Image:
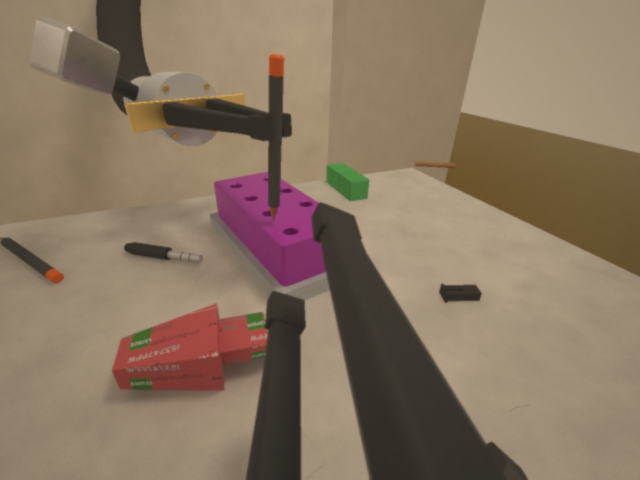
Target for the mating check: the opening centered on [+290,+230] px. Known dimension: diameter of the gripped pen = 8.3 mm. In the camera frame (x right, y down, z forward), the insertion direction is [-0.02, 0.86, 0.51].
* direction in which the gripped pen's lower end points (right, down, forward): [-0.09, 0.82, 0.57]
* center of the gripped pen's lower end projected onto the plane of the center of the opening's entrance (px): (273, 222)
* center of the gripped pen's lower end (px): (273, 220)
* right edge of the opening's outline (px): (298, 230)
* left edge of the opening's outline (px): (282, 231)
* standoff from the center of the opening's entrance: 1.6 mm
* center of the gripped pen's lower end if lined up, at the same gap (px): (290, 228)

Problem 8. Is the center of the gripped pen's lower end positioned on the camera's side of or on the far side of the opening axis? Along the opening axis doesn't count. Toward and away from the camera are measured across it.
far side

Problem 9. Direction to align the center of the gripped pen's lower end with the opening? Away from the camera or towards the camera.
towards

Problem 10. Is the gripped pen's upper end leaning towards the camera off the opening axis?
yes

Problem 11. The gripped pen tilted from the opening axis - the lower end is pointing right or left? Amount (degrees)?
3.5° left

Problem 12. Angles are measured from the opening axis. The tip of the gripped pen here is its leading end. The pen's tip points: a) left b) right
a
